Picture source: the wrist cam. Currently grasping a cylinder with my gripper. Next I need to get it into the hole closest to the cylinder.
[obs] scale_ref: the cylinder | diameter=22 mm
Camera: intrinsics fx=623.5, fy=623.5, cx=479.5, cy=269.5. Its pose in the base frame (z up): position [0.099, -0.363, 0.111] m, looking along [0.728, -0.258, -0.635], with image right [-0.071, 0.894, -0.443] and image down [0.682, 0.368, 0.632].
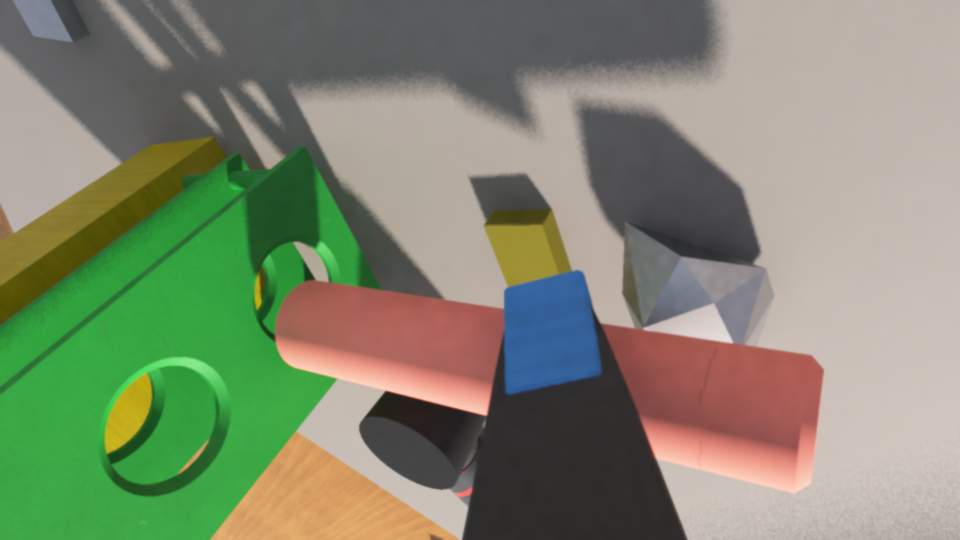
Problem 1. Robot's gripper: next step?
Swing the cylinder's rear end 3.1° up in the image and 3.5° toward the camera, pivoting on its tip. Shift the cylinder 8 mm up in the image. Then slide it straight in.

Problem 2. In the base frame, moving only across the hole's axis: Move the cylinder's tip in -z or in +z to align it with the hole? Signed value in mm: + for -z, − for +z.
7

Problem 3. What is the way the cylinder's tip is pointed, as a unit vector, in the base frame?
[0.35, -0.94, 0.00]

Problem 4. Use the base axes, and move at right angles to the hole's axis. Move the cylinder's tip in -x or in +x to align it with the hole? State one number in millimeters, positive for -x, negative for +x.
4

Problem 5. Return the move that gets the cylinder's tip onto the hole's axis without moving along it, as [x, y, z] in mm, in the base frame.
[-4.2, -2.0, -6.5]
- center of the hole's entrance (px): [300, 290]
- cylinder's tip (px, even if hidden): [304, 323]
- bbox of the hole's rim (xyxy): [258, 241, 336, 339]
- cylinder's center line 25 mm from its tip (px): [382, 338]
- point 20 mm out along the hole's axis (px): [357, 295]
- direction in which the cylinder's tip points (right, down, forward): [-0.86, -0.10, 0.50]
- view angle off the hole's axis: 41.1°
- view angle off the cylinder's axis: 45.5°
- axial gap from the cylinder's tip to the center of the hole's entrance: 4 mm
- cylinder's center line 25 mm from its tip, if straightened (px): [379, 332]
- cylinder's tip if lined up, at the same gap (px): [311, 291]
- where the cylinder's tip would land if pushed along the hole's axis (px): [292, 321]
